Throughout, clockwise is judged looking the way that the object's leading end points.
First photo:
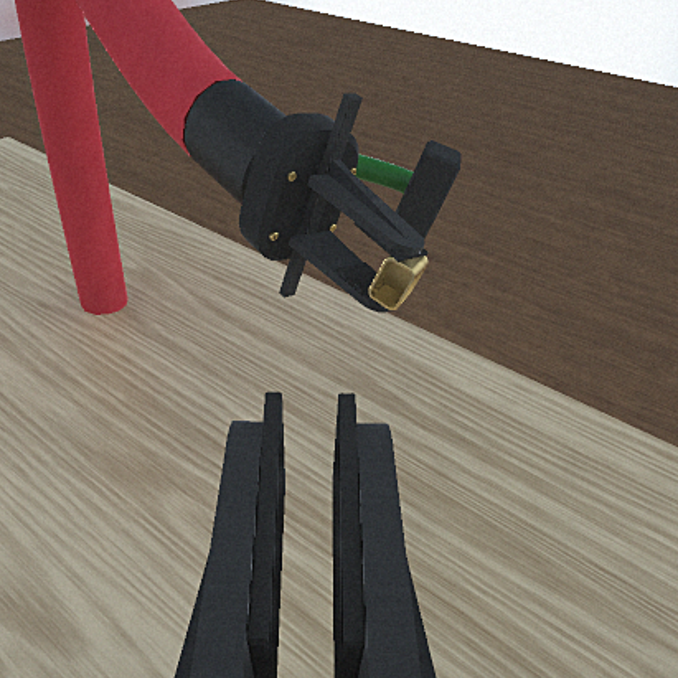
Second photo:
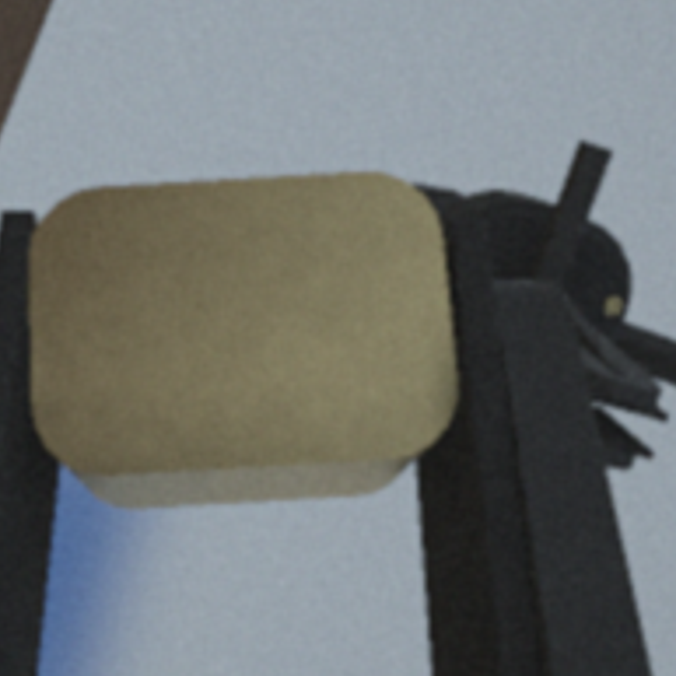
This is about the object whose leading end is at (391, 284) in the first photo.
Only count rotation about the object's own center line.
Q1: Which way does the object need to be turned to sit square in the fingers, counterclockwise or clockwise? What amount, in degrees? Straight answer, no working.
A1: 4° clockwise
